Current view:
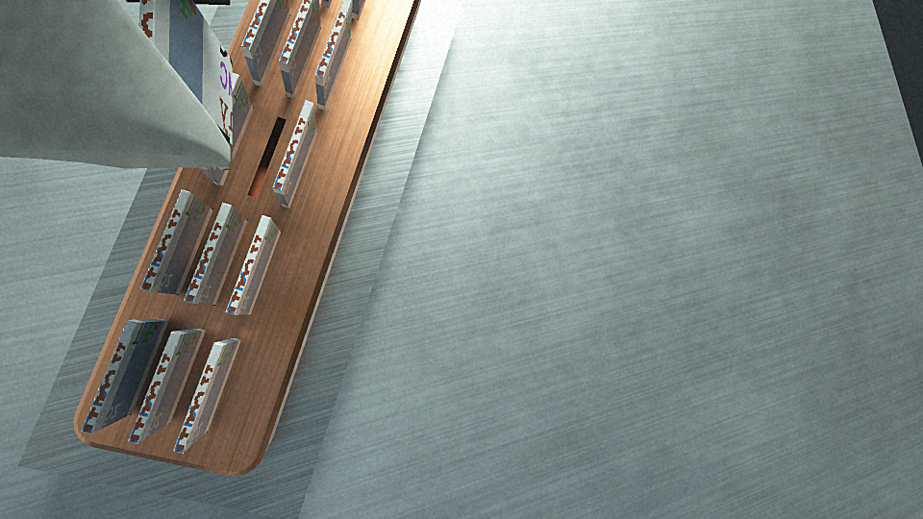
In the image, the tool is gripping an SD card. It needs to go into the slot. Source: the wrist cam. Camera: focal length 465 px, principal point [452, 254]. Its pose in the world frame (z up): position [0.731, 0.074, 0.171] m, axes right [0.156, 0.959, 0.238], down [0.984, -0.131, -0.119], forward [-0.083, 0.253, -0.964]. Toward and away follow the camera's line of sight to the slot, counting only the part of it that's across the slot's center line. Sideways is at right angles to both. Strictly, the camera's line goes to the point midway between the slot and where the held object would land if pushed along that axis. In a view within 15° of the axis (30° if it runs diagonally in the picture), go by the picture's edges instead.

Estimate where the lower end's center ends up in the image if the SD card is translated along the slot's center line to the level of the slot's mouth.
[254, 164]

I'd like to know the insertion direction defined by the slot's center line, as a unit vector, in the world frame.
[0.00, 0.00, -1.00]

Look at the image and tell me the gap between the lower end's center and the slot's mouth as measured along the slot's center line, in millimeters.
33.6 mm

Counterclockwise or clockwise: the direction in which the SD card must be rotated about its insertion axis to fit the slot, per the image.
clockwise

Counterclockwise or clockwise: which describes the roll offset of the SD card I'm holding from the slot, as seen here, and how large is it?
Counterclockwise, 19°.

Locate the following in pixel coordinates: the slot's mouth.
[267, 156]

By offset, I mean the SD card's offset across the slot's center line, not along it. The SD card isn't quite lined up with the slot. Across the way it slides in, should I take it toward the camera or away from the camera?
away

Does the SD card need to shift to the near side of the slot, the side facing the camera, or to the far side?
far

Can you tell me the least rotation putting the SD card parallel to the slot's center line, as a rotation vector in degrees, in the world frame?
[-7, 1, 0]

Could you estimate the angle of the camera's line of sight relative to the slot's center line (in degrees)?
20°

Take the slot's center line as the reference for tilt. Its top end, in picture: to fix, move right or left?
right

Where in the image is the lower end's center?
[227, 115]

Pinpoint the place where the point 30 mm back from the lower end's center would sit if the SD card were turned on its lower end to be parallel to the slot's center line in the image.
[180, 32]

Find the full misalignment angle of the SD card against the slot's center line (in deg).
7°
